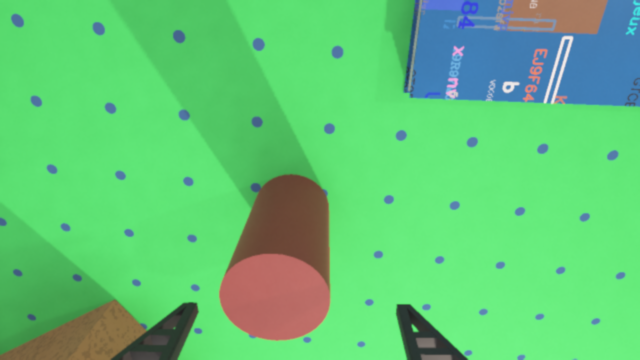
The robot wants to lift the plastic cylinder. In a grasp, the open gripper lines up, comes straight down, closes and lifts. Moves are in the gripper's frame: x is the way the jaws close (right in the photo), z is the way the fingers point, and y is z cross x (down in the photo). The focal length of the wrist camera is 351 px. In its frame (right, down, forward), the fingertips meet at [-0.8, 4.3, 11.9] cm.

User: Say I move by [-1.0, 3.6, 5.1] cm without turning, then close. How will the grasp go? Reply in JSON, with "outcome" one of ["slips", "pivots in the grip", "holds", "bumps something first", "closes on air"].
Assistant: {"outcome": "slips"}
